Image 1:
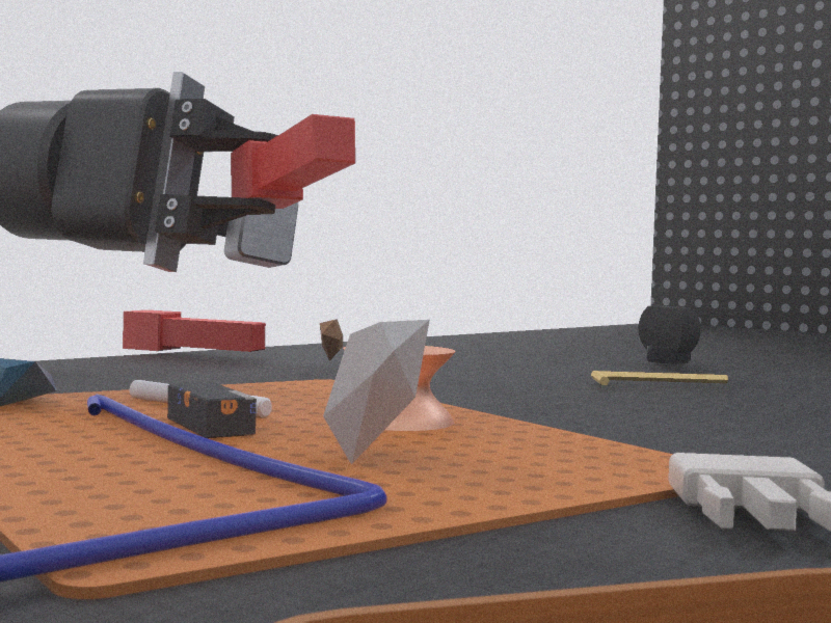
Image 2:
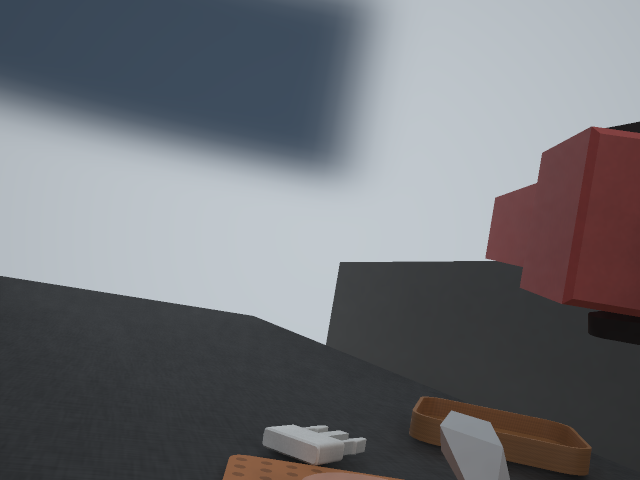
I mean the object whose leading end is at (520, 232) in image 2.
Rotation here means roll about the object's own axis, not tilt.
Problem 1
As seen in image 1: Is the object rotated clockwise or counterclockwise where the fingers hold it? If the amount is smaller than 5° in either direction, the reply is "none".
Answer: counterclockwise
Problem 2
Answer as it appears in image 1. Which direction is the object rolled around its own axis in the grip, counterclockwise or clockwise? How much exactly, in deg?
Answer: counterclockwise, 9°
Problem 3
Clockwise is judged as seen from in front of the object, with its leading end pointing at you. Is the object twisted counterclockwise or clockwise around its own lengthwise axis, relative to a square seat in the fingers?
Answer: counterclockwise
